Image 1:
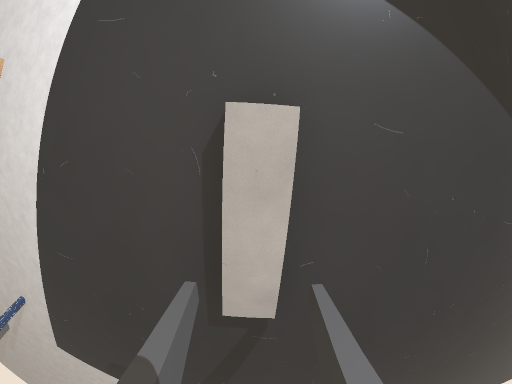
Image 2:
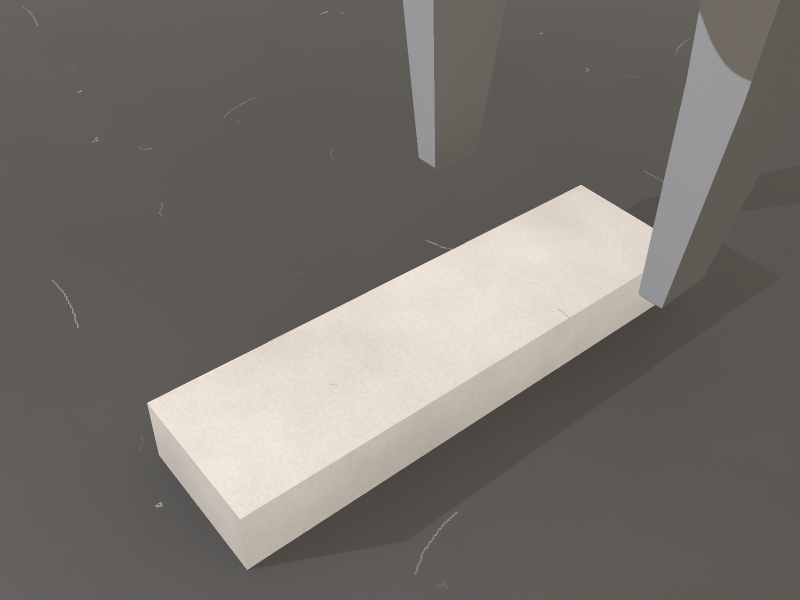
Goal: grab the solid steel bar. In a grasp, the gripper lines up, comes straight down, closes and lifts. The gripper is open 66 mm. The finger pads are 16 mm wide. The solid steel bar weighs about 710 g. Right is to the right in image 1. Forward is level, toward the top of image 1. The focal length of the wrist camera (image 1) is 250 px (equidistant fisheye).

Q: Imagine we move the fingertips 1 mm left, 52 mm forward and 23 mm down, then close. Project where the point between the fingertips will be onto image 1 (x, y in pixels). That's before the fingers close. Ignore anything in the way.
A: (252, 196)

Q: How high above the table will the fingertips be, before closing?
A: 8 mm

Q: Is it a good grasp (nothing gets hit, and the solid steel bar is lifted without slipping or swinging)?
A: Yes.

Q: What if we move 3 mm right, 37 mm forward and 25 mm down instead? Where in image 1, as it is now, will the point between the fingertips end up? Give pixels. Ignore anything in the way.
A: (259, 219)

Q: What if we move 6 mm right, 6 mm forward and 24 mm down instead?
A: (263, 262)

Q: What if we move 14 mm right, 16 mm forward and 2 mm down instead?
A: (277, 269)

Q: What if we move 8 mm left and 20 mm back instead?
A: (240, 316)

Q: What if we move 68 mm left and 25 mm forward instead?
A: (135, 253)

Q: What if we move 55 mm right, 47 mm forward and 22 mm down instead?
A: (345, 206)
